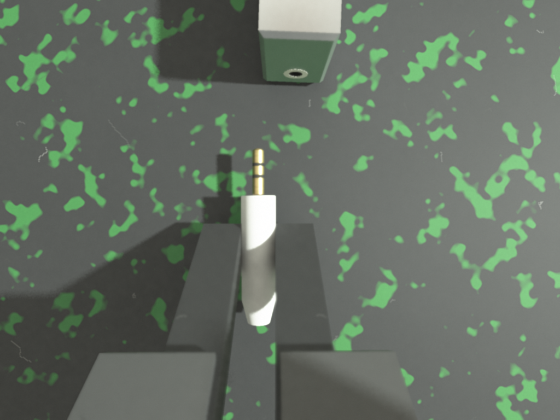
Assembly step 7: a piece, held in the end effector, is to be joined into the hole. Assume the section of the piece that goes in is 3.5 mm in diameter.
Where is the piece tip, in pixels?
(258, 149)
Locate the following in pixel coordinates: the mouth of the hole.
(295, 74)
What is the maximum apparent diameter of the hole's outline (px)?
14
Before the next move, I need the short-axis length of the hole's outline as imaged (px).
5
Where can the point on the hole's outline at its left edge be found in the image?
(288, 73)
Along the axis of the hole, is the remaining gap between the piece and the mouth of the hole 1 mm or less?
no
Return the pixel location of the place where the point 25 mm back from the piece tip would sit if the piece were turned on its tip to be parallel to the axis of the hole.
(255, 232)
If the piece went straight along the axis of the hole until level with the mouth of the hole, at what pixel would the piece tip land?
(260, 71)
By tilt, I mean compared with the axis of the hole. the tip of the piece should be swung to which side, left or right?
right
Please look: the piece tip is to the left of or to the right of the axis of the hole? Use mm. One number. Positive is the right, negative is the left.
-10.5
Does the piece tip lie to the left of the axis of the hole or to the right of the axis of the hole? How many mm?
10.5 mm left
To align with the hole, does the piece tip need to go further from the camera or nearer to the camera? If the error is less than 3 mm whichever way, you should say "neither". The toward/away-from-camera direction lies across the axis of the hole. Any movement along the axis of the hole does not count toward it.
neither
